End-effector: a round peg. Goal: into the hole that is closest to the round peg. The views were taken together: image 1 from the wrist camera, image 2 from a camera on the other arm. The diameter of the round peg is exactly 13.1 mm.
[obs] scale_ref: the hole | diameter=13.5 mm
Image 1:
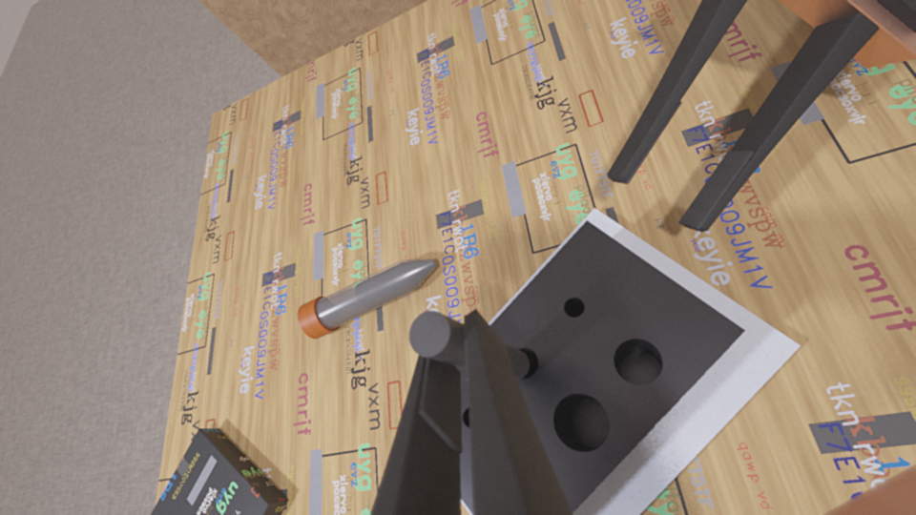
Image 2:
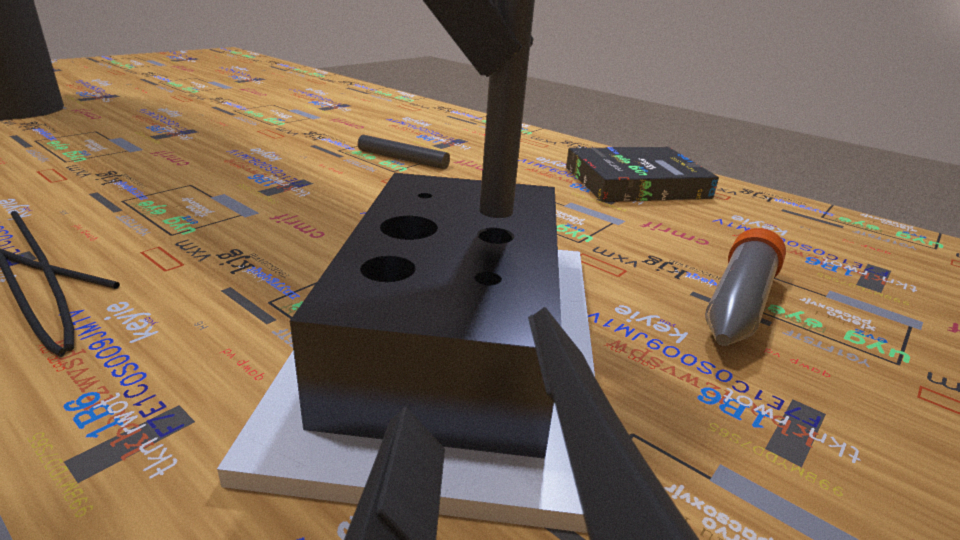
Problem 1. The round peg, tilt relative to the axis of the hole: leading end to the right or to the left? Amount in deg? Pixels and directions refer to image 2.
Left, 1 deg
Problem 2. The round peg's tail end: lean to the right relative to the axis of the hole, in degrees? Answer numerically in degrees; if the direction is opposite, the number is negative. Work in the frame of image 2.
+1
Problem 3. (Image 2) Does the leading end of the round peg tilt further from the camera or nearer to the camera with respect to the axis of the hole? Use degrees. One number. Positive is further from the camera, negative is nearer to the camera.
-1
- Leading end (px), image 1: [514, 364]
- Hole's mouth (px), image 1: [522, 362]
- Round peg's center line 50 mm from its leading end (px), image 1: [469, 348]
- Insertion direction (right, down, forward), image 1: [0.40, 0.33, 0.85]
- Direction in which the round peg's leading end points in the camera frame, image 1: [0.42, 0.33, 0.85]
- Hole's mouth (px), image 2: [495, 235]
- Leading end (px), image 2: [496, 211]
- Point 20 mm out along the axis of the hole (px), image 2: [499, 187]
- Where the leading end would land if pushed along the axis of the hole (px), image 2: [494, 233]
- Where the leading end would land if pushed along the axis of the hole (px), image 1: [520, 367]
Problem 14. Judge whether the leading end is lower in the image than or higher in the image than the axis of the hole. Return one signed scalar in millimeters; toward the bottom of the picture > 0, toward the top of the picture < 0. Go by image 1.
+2.2
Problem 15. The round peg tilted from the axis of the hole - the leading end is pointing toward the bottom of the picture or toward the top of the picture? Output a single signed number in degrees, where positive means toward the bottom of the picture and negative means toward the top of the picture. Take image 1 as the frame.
-1
